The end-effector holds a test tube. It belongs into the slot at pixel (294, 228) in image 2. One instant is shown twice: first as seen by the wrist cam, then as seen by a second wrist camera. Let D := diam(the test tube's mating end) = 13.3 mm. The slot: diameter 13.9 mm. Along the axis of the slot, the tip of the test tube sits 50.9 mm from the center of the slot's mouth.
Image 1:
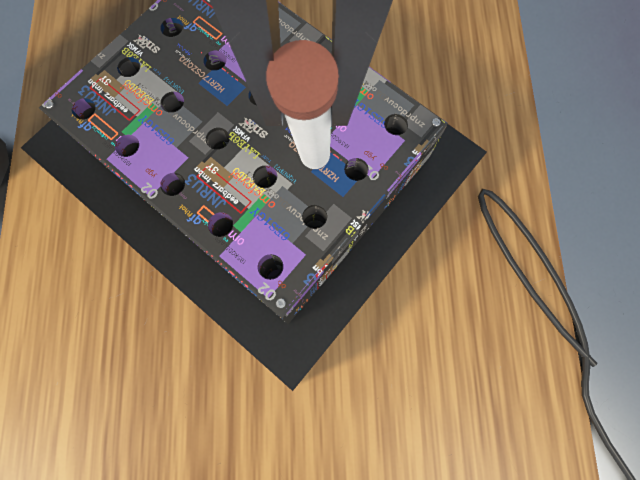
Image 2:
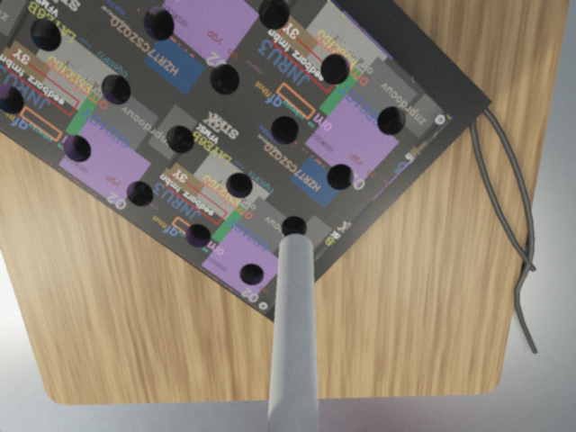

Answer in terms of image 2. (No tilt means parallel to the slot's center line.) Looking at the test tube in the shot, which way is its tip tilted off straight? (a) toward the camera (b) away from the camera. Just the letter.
a

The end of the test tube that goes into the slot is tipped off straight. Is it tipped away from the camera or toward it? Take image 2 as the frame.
toward

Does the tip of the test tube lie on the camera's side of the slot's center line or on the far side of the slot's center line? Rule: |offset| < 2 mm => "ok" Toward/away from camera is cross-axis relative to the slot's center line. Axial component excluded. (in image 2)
Camera's side
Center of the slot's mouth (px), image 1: (314, 216)
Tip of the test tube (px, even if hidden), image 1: (315, 154)
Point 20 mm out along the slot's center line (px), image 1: (314, 205)
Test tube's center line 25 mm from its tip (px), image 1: (313, 143)
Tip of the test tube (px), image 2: (296, 245)
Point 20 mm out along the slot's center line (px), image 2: (294, 243)
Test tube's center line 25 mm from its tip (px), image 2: (295, 291)
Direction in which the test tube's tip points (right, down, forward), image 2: [0.02, -0.59, 0.81]
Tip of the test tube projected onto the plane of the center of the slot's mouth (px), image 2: (295, 204)
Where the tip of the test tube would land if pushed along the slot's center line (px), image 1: (316, 193)

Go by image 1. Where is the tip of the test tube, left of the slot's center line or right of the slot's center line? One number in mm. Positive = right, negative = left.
1.1

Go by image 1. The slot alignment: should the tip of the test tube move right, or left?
Left

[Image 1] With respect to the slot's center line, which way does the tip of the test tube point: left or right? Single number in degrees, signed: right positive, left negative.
1
